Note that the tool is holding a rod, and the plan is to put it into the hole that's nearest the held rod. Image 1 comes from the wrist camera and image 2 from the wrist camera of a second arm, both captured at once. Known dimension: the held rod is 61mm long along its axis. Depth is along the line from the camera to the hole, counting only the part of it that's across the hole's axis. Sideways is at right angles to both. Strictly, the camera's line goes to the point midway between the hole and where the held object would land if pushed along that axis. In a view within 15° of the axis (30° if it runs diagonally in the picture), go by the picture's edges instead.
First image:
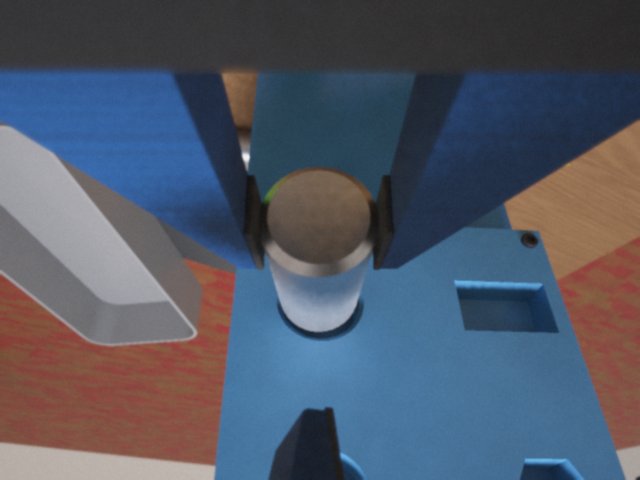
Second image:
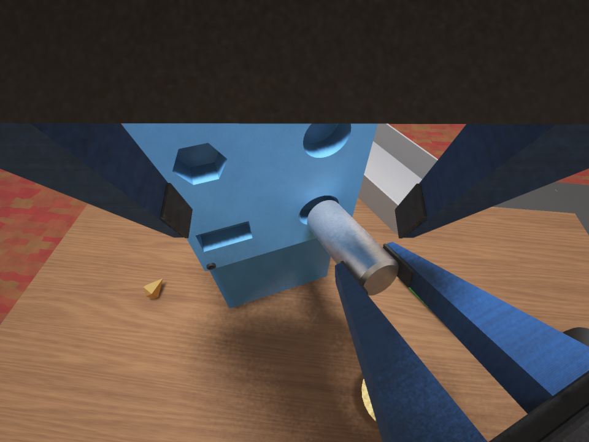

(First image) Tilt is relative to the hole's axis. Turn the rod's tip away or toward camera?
toward
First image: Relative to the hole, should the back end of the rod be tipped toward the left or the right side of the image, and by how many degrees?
Toward the right side, 2 degrees
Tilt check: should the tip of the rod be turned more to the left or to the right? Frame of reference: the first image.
left
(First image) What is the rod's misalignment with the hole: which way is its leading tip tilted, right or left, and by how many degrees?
Right, 2 degrees
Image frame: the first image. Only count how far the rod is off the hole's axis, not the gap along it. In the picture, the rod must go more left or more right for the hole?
More right
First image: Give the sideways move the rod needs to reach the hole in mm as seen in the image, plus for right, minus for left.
+0.9 mm
